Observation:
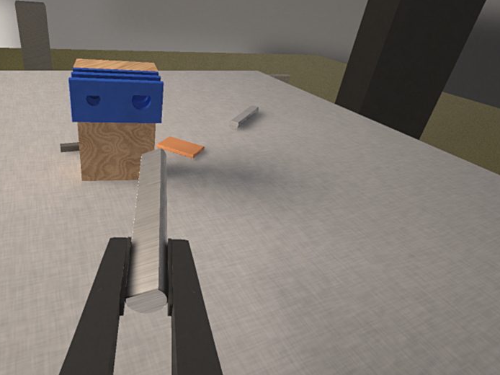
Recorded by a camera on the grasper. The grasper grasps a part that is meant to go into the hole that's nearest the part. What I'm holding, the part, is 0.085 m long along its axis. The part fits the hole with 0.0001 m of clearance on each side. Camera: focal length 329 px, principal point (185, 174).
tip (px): (154, 156)
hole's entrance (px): (141, 100)
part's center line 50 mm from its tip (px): (150, 222)
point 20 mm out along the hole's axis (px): (143, 110)
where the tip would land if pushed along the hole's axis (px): (143, 110)
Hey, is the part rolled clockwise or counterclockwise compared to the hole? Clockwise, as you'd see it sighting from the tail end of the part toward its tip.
counterclockwise
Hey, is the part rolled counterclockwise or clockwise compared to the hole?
counterclockwise
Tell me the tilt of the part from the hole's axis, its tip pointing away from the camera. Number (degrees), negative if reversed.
-1
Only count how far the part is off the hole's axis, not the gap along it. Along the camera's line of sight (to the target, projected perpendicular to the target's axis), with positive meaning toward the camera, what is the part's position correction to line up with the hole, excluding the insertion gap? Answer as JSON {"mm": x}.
{"mm": 6.9}
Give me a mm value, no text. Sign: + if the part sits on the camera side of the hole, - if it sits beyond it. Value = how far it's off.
-6.9
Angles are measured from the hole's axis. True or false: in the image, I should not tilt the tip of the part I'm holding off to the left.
False
